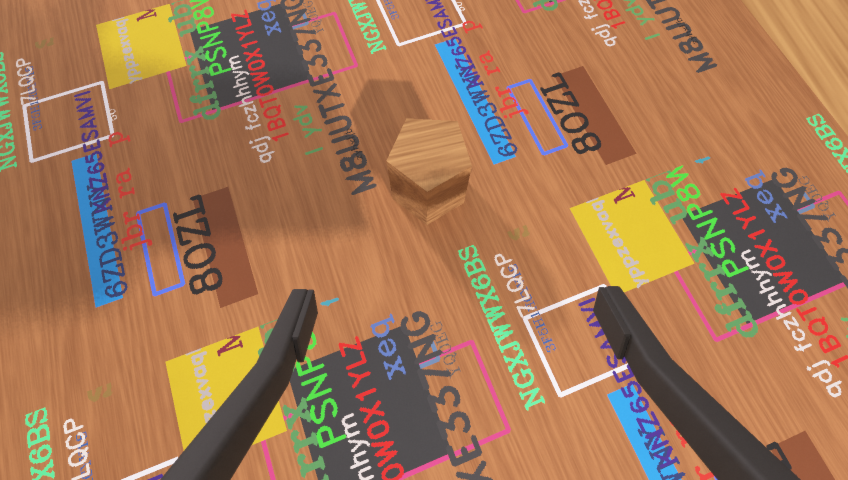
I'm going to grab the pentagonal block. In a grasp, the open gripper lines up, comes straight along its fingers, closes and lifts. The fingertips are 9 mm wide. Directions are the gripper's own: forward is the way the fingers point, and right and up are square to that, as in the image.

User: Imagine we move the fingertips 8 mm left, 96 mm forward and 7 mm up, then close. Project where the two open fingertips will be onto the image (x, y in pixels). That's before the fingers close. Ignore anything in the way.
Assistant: (336, 159) and (514, 158)

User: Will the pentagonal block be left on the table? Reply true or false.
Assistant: false

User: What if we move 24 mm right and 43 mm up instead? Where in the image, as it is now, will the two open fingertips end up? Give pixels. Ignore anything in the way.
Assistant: (388, 167) and (723, 164)

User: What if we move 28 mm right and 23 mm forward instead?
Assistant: (410, 257) and (653, 255)

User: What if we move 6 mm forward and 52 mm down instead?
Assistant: (337, 398) and (562, 396)

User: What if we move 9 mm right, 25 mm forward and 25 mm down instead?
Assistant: (363, 309) and (584, 307)

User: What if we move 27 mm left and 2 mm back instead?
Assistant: (223, 305) and (506, 303)

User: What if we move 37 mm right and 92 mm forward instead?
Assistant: (433, 176) and (609, 174)

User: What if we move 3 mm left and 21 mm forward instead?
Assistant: (319, 261) and (565, 259)
